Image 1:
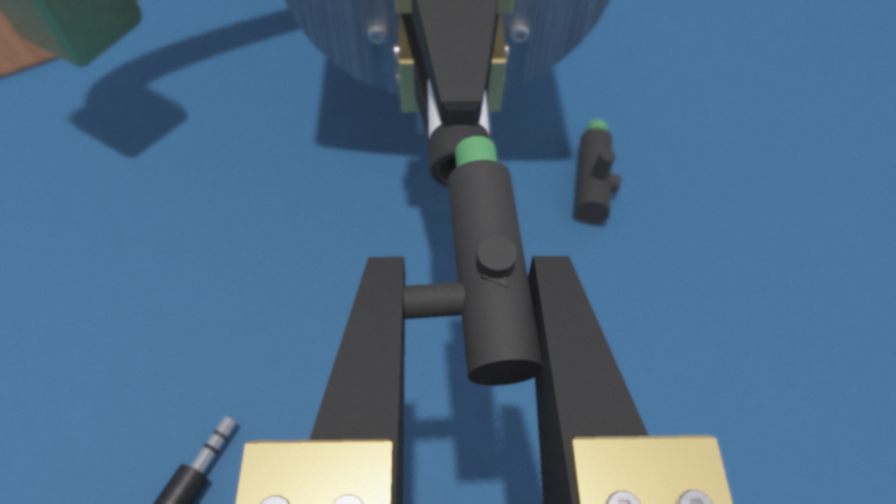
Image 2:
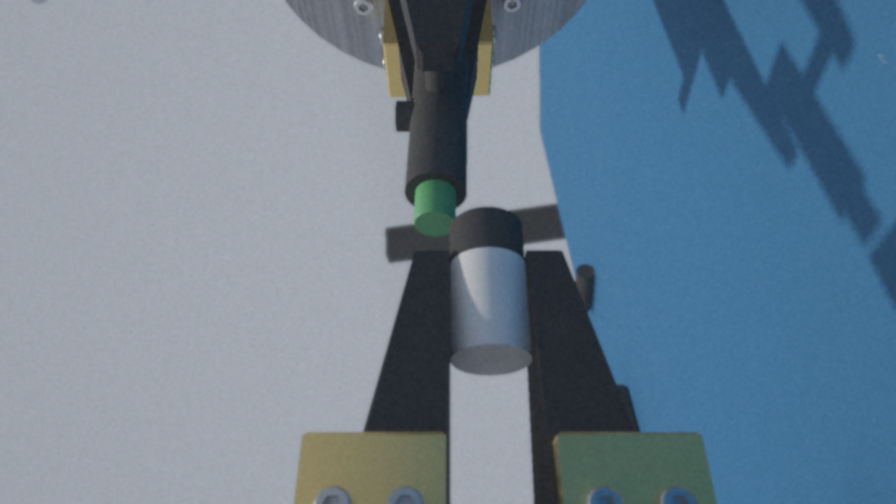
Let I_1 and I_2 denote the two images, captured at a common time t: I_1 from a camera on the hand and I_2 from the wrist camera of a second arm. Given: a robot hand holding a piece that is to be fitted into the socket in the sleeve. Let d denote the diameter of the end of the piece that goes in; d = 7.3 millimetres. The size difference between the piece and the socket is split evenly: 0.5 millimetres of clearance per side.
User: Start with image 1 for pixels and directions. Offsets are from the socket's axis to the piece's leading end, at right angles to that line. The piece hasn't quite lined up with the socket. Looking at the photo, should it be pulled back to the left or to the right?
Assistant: It should be pulled back to the left.

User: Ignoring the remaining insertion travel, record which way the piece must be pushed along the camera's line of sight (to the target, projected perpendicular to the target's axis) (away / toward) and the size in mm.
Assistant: Away, 8.5 mm

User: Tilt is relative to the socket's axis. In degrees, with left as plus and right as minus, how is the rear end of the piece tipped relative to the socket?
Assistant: -3°

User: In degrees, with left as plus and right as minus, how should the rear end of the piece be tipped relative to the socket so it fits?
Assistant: +3°

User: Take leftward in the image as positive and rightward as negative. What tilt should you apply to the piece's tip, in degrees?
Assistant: -3°

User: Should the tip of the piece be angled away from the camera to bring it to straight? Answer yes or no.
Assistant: yes
